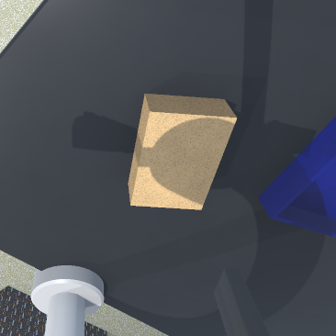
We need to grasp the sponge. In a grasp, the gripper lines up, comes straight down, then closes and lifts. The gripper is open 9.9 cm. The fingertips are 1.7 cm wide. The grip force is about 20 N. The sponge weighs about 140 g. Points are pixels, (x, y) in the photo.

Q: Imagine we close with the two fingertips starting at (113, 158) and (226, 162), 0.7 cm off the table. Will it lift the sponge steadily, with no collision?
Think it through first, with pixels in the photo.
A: Way in: clear.
The fingers overlap it by 2.1 cm from their tips.
Width at the pads: 6.3 cm
Once gripped, the pads press on it head-on.
Weight: about 140 g
Center of mass: (174, 155), 1.2 cm horizontally from the middle of where it's gripped
The pads can hold that.
Answer: Yes
